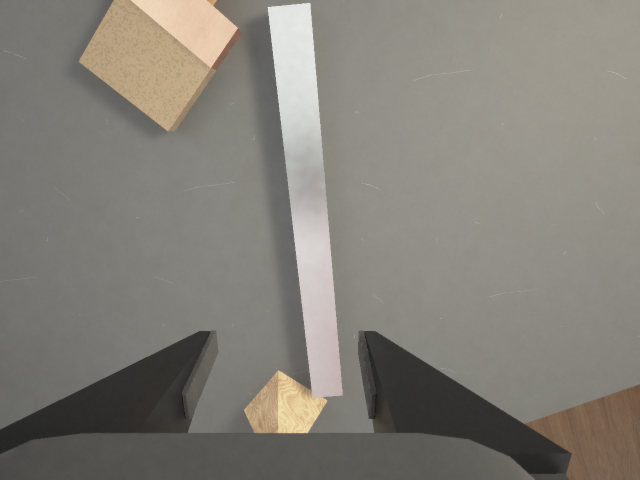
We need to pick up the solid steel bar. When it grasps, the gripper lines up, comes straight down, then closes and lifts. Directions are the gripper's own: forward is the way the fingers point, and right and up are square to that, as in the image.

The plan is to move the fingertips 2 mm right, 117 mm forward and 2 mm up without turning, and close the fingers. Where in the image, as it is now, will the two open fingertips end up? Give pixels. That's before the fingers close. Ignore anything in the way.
(267, 231) and (343, 231)

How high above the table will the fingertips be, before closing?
19 mm

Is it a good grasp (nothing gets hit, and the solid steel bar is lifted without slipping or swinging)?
No.

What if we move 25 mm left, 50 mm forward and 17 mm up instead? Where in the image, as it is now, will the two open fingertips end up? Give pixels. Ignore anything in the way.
(187, 244) and (293, 245)

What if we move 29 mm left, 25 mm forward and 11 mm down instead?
(165, 329) and (281, 329)
